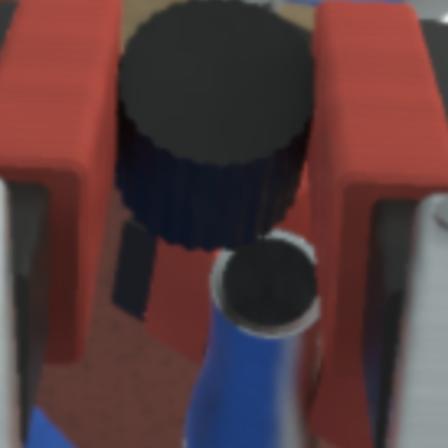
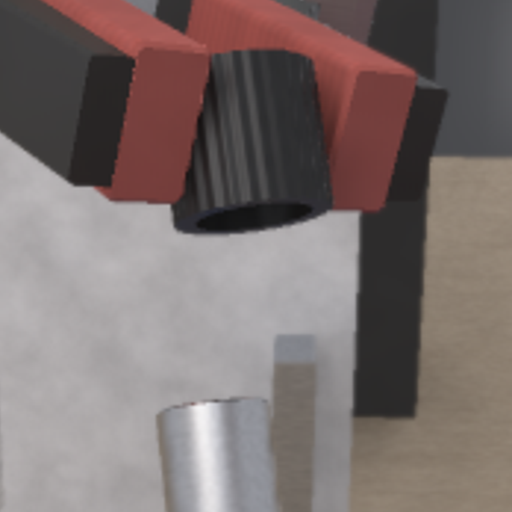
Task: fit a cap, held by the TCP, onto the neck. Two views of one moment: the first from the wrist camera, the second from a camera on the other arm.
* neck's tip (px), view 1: (270, 281)
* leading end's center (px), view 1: (207, 168)
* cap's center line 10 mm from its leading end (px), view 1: (215, 104)
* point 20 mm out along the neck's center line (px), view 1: (282, 174)
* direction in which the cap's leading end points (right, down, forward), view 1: [-0.06, 0.65, 0.75]
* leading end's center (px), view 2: (254, 217)
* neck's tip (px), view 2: (212, 406)
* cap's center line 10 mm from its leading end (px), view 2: (240, 115)
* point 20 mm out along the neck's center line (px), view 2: (188, 196)
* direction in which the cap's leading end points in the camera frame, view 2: [0.14, 0.99, -0.09]
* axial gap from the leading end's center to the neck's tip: 18 mm
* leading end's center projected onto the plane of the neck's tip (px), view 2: (275, 402)
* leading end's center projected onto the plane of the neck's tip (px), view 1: (203, 262)
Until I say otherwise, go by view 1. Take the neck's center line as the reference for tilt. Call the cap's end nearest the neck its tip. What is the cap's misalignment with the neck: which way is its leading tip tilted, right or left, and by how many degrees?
Left, 2 degrees
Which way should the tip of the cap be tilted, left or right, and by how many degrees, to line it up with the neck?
Right, 2 degrees
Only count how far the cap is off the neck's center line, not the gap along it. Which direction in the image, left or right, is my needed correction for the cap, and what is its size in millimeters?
Right, 6 mm
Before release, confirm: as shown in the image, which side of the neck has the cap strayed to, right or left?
Left
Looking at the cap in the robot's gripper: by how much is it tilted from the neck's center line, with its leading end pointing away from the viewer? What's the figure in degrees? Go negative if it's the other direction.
-1
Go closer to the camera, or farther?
Closer.
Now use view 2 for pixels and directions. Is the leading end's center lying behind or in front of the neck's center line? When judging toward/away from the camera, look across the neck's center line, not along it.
behind
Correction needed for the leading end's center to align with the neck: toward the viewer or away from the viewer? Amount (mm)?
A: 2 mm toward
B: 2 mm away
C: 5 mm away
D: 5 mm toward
A
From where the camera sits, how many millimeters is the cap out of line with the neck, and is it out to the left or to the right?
6 mm, to the right
